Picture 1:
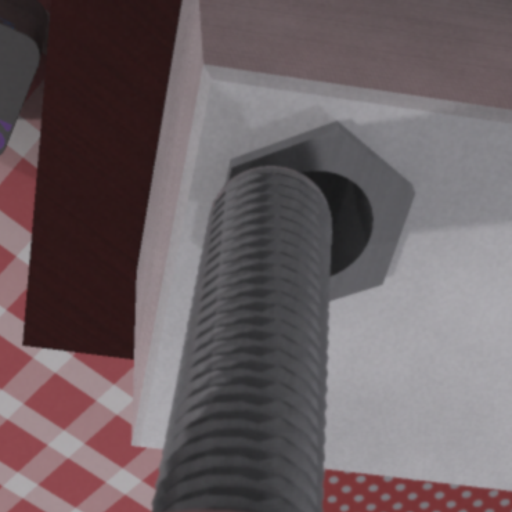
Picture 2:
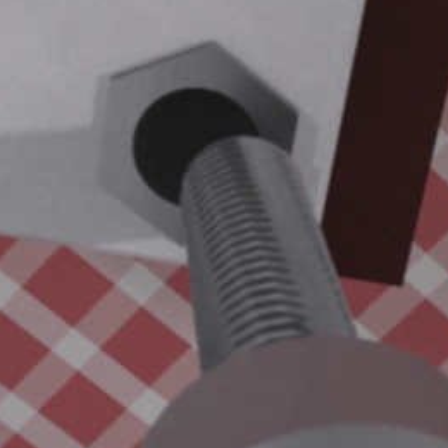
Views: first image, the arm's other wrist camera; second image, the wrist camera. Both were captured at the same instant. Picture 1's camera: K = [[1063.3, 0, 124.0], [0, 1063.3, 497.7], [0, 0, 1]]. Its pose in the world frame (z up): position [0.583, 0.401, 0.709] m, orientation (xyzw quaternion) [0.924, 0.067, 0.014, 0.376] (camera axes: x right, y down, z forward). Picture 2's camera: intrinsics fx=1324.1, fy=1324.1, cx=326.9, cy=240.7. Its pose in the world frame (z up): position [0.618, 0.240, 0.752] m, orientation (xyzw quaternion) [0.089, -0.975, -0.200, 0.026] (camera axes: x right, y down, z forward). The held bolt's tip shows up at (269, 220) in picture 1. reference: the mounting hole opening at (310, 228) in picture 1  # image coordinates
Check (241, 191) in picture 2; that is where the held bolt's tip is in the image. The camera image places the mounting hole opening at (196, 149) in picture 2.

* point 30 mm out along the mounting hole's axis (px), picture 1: (330, 332)
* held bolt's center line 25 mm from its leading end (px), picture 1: (260, 307)
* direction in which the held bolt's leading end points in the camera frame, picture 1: [0.15, -0.69, 0.71]
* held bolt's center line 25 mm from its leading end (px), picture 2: (256, 255)
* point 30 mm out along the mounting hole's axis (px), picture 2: (180, 219)
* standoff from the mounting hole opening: 6 mm
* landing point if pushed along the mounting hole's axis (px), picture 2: (243, 179)
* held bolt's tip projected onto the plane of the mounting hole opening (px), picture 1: (267, 202)
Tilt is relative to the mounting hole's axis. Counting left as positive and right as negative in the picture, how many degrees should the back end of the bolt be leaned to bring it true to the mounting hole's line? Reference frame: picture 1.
-7°
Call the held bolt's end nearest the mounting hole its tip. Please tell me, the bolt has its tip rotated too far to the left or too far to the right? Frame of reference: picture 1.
Too far to the right.
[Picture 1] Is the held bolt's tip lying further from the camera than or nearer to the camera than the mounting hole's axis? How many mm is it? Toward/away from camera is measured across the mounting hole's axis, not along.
7 mm nearer
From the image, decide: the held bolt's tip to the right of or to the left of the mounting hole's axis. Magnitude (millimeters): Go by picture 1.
6 mm left
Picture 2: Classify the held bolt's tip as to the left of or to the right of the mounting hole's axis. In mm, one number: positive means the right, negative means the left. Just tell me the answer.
8
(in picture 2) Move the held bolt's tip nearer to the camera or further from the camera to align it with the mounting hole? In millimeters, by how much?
4 mm nearer
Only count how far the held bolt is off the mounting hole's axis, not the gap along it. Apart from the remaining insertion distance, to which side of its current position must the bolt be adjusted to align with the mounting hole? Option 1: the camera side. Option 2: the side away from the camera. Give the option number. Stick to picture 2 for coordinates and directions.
1
